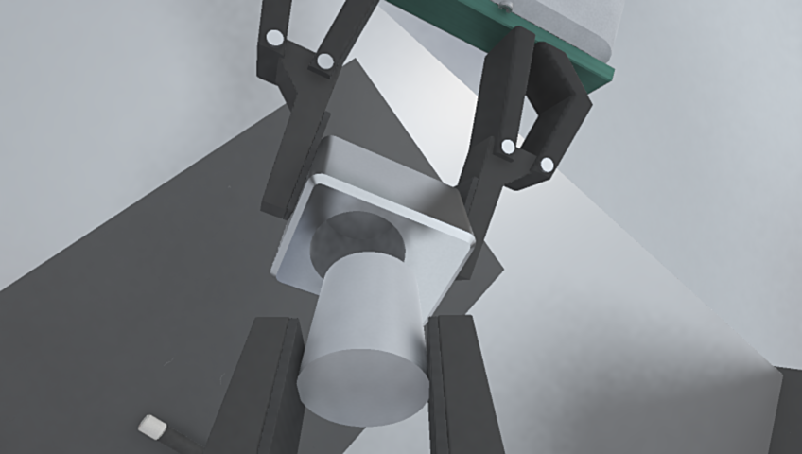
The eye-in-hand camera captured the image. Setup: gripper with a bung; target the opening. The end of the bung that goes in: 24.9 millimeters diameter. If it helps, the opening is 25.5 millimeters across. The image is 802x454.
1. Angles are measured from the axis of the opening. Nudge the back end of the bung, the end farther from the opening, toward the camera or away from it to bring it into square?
Toward the camera
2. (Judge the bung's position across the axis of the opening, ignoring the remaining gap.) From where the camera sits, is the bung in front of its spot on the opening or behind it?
behind
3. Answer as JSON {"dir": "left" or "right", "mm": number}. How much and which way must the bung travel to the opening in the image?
{"dir": "left", "mm": 4}
